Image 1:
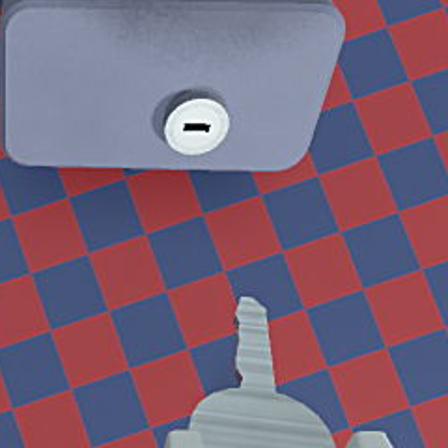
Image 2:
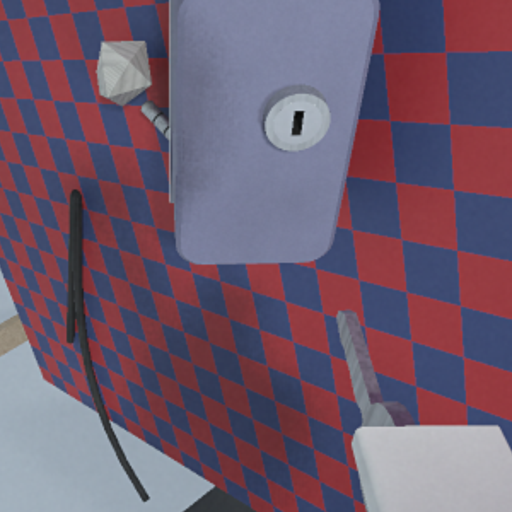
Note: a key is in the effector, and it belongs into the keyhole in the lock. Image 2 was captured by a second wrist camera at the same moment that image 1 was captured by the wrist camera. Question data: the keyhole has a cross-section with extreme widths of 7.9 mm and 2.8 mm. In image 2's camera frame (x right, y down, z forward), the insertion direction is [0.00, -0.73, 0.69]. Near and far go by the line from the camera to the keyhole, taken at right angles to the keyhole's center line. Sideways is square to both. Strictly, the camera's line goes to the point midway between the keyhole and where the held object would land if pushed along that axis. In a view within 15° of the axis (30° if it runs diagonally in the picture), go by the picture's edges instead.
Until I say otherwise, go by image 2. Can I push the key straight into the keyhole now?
No. Tilt the key's back end 7° to the near side, pivoting on its tip. Shift the key 0.1 cm right. Then guide it straight in.
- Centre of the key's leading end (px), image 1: (245, 300)
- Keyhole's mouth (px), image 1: (196, 127)
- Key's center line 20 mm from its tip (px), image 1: (252, 371)
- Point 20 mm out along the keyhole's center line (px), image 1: (206, 164)
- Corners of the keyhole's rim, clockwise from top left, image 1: (184, 123), (211, 123), (209, 132), (182, 131)
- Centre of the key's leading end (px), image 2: (343, 313)
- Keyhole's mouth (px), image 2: (297, 123)
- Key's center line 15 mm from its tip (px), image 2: (360, 370)
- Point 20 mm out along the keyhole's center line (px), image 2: (308, 163)
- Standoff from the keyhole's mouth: 7.6 cm
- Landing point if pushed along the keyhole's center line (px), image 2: (294, 123)
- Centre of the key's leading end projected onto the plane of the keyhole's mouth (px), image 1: (196, 124)
